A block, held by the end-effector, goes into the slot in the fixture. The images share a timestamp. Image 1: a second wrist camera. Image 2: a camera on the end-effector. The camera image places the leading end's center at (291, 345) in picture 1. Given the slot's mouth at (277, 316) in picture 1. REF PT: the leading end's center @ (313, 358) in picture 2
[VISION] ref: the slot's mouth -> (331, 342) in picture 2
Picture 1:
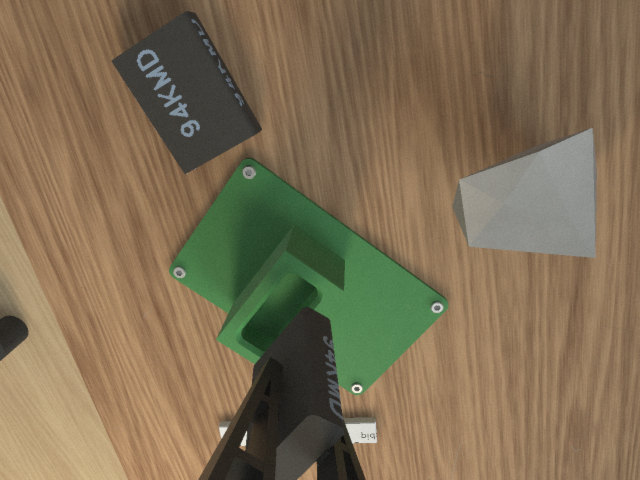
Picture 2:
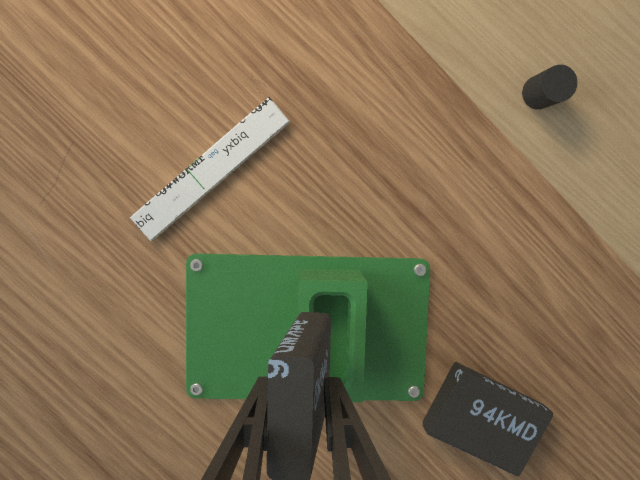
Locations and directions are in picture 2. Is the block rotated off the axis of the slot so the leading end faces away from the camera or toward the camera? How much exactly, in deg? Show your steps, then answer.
Leading end at (313, 358)
50 mm back along its center line: (291, 415)
If it were straight, that would be at (316, 417)
The difference has a component of 3.8 px toward the camera
At about 3.17 px/mm, that's 3.8 / 3.17 = 1.2 mm
Its back end leans asin(1.2 / 50) = 1° that way, so its leading end points away from the camera
Answer: away, 1°
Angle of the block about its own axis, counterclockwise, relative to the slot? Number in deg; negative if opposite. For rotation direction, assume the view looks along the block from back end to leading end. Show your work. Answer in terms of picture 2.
Across its leading end, its midline runs from (296, 357) to (329, 359)
Matched to the slot, that would run from (296, 357) to (329, 359)
So it's rolled about 0°
Answer: 0
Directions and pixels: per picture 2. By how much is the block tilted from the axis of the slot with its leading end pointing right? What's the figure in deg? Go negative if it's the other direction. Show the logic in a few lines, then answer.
Leading end at (313, 358)
50 mm back along its center line: (291, 415)
If it were straight, that would be at (316, 417)
The difference has a component of 25.1 px left
At about 3.32 px/mm, that's 25.1 / 3.32 = 7.6 mm
Its back end leans asin(7.6 / 50) = 9° that way, so its leading end points right
Answer: 9
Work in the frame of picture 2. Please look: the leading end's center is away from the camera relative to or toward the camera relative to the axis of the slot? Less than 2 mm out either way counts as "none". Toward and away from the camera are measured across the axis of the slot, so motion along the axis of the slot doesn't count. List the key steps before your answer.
Picture 2: leading end at (313, 358), slot at (331, 342)
Picture 1: leading end at (291, 345), slot at (277, 316)
Let g be the gap along the axis, d the offset away from picture 2's camera, and s the offset to the right in picture 2
s ≈ -8.4 mm
In picture 2 it looks 5.0 mm out along the axis: 0.32 g + 0.95 d + 0.06 s = 5.0
In picture 1 it looks 9.7 mm out along the axis: 0.54 g - 0.82 d - 0.18 s = 9.7
Solving: g = 15.9 mm, d = 0.5 mm
Answer: none
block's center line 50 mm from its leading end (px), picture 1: (291, 451)
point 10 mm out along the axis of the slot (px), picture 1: (274, 329)
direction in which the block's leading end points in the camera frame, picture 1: [-0.06, -0.46, 0.89]
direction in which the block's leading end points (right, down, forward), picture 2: [0.12, -0.09, 0.99]
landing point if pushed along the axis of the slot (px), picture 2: (312, 346)
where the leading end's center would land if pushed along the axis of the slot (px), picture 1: (295, 323)
